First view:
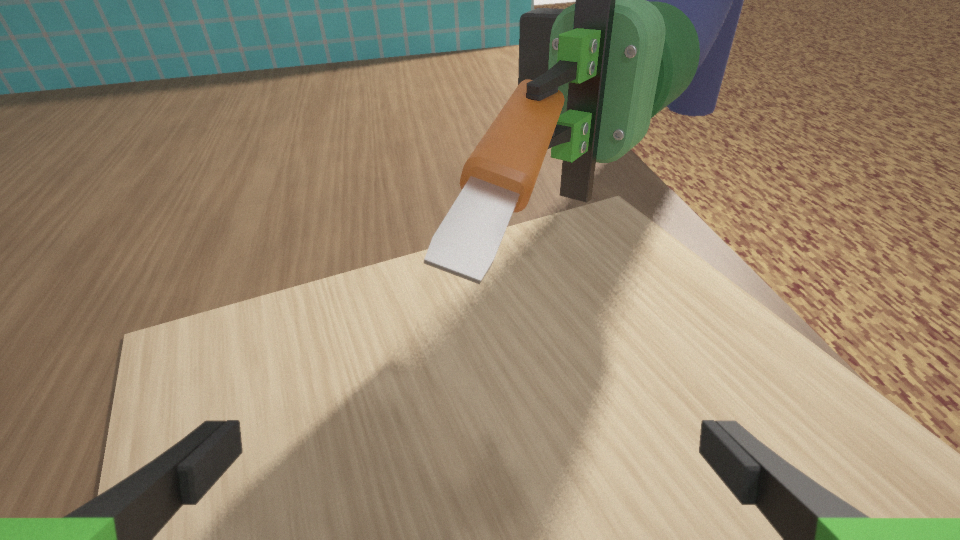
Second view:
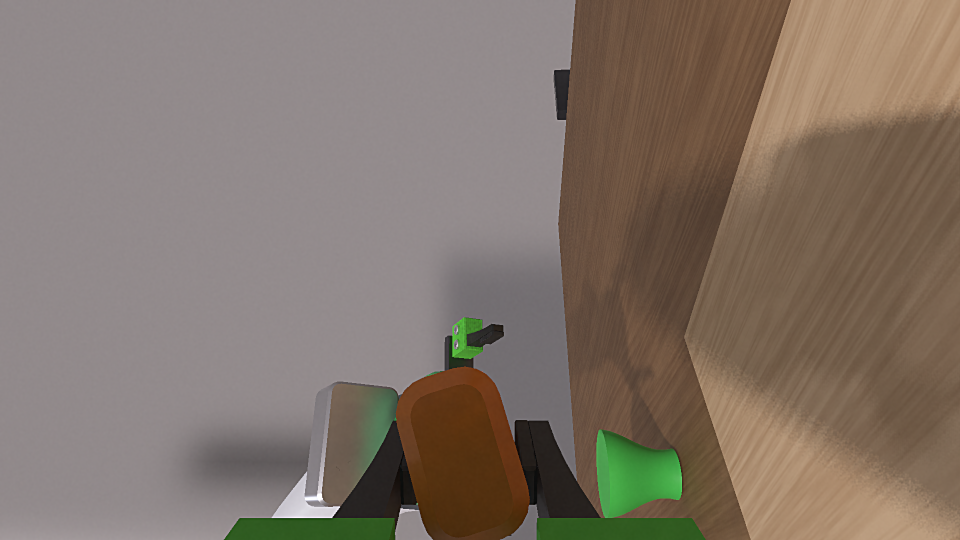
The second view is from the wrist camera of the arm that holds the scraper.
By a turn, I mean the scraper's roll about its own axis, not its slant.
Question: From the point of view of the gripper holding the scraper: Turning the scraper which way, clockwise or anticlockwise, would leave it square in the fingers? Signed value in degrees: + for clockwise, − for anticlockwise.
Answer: 17
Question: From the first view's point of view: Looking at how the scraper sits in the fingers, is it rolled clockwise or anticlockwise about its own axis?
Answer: Clockwise
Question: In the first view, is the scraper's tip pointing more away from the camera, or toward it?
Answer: Toward
